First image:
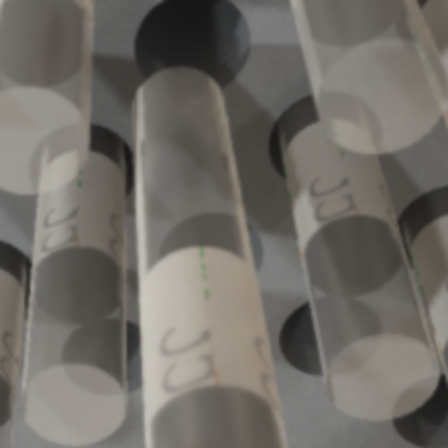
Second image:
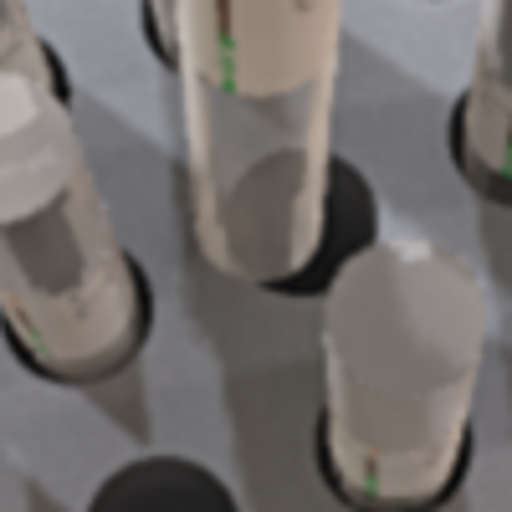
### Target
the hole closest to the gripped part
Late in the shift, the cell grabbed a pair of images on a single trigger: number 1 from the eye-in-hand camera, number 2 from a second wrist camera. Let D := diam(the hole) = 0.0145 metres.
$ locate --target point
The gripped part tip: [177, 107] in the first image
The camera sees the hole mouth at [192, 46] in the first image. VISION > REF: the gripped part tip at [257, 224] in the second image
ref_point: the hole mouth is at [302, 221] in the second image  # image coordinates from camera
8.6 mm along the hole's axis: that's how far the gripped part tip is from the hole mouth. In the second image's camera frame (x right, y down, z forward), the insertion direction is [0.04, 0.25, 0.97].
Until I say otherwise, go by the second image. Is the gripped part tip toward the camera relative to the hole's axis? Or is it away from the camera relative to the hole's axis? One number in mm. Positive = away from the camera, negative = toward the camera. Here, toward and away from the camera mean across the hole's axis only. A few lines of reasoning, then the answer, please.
The second image: leading end at [257, 224], hole at [302, 221]
The first image: leading end at [177, 107], hole at [192, 46]
Let g be the gap along the axis, d the offset away from the second image's camera, and s the offset to the right in the second image
s ≈ -4.0 mm
In the second image it looks 0.1 mm out along the axis: 0.27 g + 0.96 d + 0.03 s = 0.1
In the first image it looks 7.1 mm out along the axis: 0.42 g - 0.79 d - 0.44 s = 7.1
Solving: g = 8.6 mm, d = -2.2 mm
Final answer: -2.2
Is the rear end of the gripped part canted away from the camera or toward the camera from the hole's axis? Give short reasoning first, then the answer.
If it were straight, the gripped part would be seen about 15° from end-on
It's seen about 18° from end-on
Its rear end leans 18 - 15 = 3° away from the camera, so its leading end points toward the camera
Final answer: away
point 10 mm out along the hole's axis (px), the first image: [195, 81]
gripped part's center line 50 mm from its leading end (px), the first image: [201, 319]
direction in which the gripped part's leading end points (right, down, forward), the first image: [0.09, -0.58, 0.81]
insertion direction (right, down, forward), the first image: [0.09, -0.63, 0.77]
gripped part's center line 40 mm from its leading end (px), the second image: [258, 54]
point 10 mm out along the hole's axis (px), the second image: [299, 192]
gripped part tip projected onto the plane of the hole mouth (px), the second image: [261, 248]
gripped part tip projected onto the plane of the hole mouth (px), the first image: [175, 76]
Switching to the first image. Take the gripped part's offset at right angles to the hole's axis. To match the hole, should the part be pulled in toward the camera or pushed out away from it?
Pulled in
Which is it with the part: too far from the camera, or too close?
Too far from the camera, 3.9 mm.
